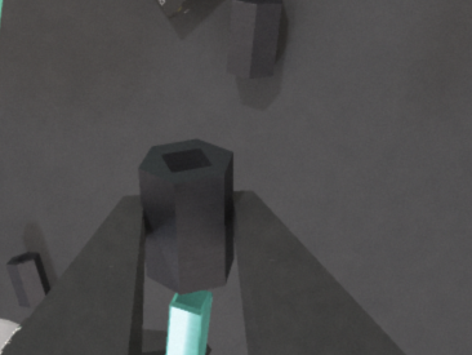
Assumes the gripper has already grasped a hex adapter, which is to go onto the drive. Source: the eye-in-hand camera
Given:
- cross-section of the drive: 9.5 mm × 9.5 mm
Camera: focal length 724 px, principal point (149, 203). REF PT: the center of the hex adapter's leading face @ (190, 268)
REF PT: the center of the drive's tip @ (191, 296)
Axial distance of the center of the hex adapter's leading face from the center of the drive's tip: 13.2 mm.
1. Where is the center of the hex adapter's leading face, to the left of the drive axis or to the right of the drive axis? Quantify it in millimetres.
1.0 mm left

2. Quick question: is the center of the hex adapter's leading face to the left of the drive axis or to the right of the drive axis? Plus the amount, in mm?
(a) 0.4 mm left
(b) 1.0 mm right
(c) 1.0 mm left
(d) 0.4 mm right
c

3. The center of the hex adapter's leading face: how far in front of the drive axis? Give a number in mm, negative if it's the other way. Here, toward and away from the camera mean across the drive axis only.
3.1

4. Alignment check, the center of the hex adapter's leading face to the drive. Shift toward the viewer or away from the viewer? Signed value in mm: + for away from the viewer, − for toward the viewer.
3.1

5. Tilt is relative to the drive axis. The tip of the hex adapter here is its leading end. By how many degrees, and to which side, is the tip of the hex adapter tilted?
7° to the right

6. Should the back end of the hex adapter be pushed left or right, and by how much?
Right, 7°

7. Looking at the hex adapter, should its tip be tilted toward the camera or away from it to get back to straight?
away

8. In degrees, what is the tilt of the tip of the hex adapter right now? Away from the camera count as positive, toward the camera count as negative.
-7°
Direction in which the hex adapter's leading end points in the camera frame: [0.06, 0.86, 0.51]
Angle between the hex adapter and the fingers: 90 degrees
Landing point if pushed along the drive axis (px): (187, 304)
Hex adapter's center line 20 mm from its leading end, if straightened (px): (196, 207)
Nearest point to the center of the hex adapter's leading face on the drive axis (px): (195, 260)
